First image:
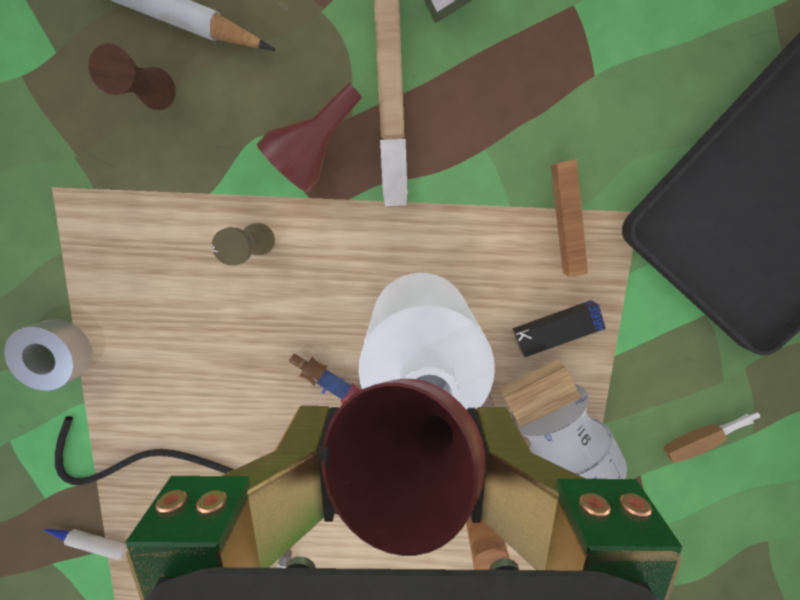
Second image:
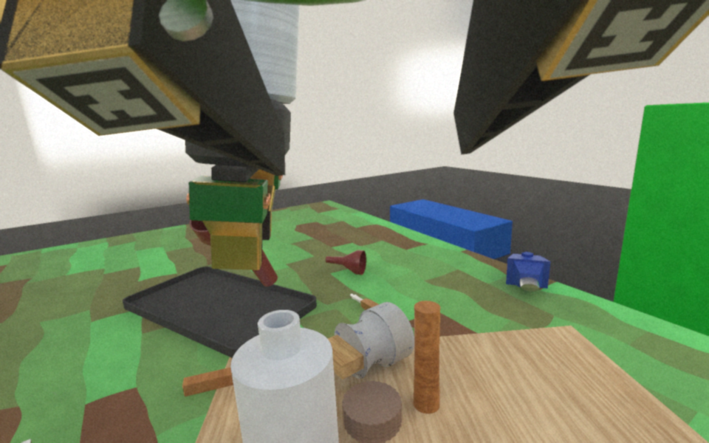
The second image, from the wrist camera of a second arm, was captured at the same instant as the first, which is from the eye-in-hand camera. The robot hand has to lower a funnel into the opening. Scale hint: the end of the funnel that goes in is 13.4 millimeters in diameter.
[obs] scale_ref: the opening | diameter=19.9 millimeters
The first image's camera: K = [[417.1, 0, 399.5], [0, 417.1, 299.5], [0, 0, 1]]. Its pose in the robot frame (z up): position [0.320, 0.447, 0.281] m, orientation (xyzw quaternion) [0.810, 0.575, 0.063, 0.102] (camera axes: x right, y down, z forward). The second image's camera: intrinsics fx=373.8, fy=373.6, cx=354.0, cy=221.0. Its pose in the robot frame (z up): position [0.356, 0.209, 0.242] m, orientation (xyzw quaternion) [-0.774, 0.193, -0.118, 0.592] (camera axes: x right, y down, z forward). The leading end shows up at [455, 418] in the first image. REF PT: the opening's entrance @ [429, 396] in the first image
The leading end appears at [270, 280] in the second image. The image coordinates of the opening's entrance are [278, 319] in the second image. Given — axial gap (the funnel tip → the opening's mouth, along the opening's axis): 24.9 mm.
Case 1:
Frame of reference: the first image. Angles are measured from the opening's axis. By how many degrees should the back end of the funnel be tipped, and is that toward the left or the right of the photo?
16.4°, toward the right.
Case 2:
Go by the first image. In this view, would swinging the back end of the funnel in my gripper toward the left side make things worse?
Yes
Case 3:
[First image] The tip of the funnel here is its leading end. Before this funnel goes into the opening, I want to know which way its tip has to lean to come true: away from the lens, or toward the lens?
Toward the lens
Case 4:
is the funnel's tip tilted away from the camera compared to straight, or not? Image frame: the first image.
yes
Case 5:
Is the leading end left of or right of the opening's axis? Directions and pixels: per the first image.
Right
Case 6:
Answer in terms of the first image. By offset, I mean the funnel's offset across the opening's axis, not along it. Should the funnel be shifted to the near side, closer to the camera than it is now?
No
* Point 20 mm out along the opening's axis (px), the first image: [432, 420]
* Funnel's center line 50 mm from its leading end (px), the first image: [411, 453]
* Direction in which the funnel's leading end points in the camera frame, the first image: [0.35, 0.08, 0.93]
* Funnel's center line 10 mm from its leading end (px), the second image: [263, 269]
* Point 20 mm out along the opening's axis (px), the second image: [275, 292]
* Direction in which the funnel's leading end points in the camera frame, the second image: [0.30, 0.74, 0.60]
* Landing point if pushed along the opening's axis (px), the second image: [274, 313]
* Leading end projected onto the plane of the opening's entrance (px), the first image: [449, 388]
